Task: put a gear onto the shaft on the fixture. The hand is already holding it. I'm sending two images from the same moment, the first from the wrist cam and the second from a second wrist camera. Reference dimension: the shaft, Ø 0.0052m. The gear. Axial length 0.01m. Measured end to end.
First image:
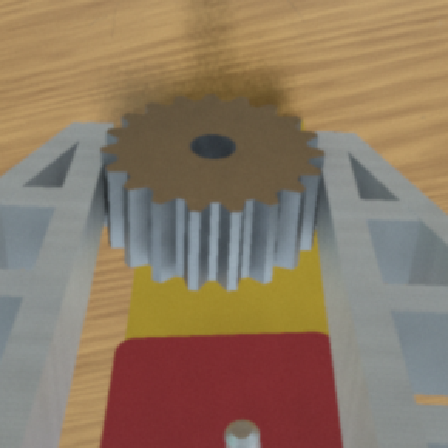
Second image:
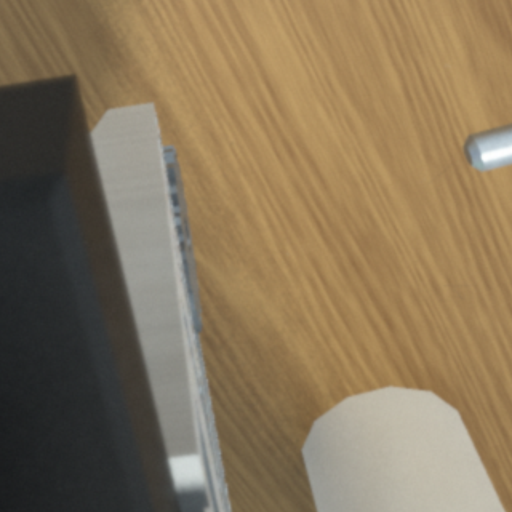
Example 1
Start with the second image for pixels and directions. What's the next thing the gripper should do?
Swing the gear's rear end 6° toward the bottom of the picture, pivoting on its leading end. Move the gear 1.1 mm toward the top of the picture and 1.5 mm nearer to the camera. Then slide it straight on.
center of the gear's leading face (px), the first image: [210, 219]
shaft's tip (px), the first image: [241, 429]
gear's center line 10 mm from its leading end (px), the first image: [213, 149]
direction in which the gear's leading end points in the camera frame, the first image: [-0.03, 0.86, 0.51]
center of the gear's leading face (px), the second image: [187, 235]
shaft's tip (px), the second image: [467, 155]
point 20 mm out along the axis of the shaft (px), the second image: [324, 192]
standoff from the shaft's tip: 39.9 mm
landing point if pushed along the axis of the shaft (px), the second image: [467, 163]
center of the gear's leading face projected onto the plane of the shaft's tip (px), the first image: [229, 427]
